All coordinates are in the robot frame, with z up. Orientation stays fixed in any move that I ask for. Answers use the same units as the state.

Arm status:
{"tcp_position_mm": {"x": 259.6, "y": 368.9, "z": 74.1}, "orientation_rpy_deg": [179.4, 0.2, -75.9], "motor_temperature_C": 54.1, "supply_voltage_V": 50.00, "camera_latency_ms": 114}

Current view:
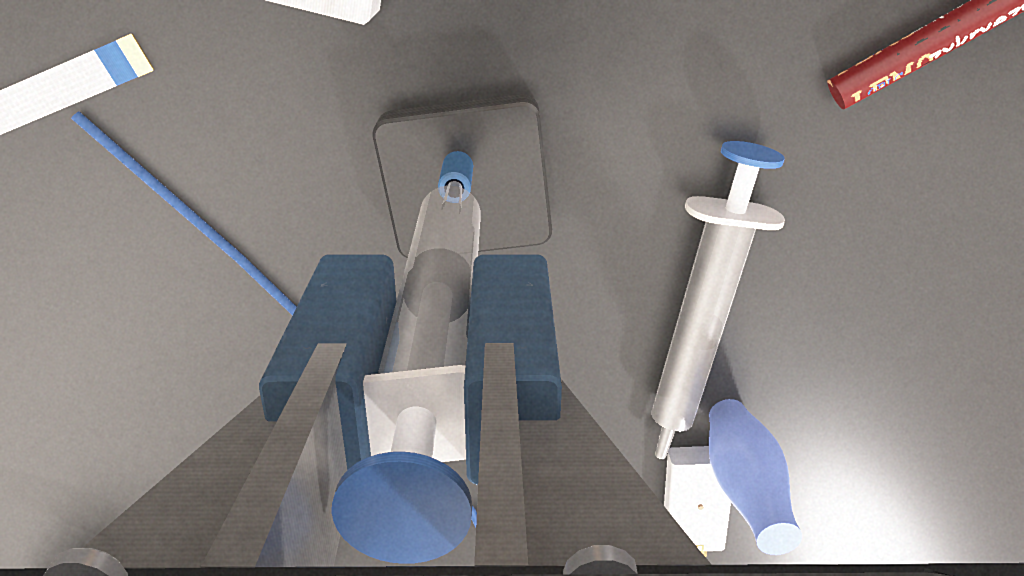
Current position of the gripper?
{"x": 259.6, "y": 368.9, "z": 74.1}
